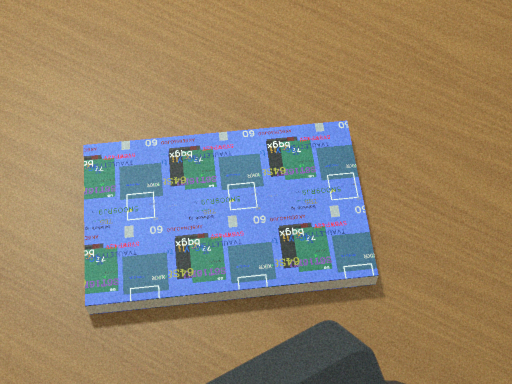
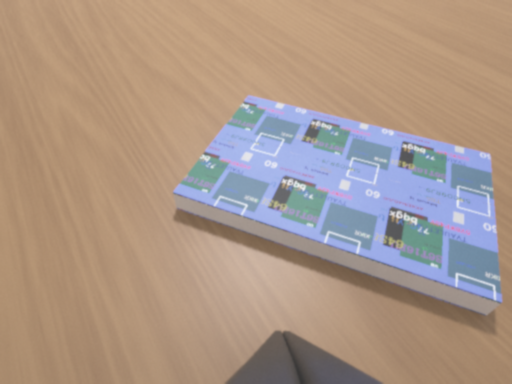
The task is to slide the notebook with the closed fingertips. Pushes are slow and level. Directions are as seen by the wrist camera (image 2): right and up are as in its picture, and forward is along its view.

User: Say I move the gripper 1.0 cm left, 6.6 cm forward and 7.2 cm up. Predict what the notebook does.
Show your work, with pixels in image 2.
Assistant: The push goes from (281, 349) to (255, 163).
In image 2, it goes mostly up.
The center of mass is at (339, 180).
The push's line passes left of the center of mass.
Pushing up, left of the center of mass, turns it clockwise.
Answer: It slides, and turns clockwise by about 30° (seen from above).

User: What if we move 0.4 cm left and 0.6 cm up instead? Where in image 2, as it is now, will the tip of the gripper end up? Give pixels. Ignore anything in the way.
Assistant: (270, 333)

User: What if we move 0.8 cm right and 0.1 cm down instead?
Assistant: (304, 351)
